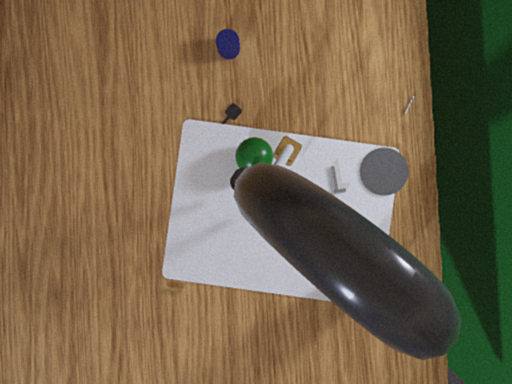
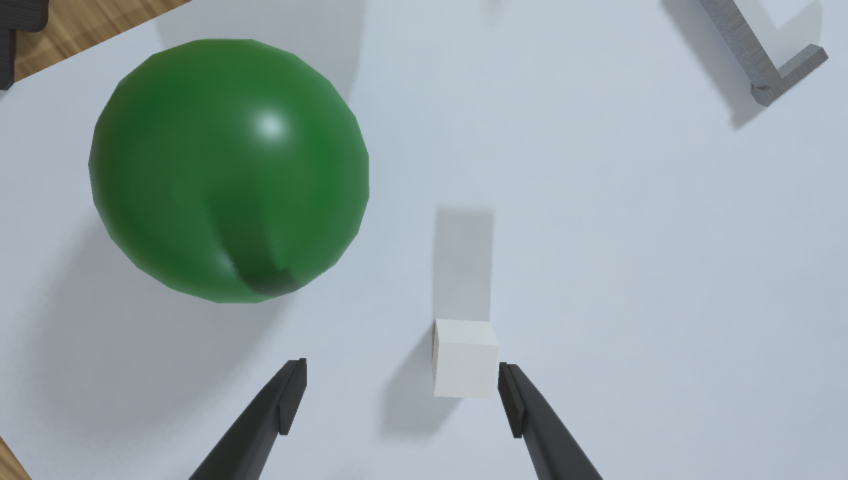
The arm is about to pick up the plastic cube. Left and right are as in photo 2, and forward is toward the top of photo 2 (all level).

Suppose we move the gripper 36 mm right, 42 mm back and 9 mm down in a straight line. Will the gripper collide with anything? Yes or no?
No
